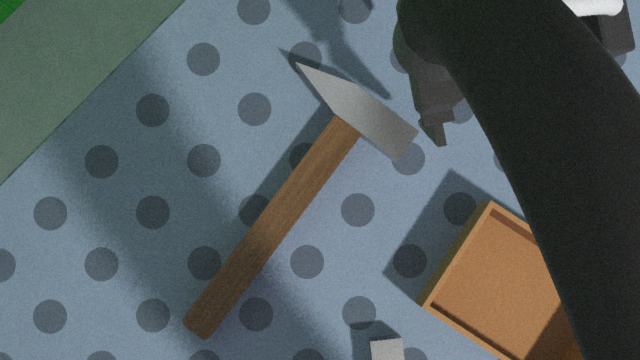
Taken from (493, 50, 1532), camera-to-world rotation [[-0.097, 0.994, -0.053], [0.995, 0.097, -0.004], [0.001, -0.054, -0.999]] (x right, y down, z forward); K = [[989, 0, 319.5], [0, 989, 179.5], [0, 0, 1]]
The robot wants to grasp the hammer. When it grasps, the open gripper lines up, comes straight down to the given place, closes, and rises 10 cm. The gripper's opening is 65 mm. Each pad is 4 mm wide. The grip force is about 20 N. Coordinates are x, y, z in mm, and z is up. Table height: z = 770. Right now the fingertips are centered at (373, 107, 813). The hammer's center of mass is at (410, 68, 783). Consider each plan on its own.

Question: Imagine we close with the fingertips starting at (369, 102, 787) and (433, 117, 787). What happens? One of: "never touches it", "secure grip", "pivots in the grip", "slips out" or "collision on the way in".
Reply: slips out

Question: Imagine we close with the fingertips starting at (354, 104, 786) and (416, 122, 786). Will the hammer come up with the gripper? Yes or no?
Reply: No
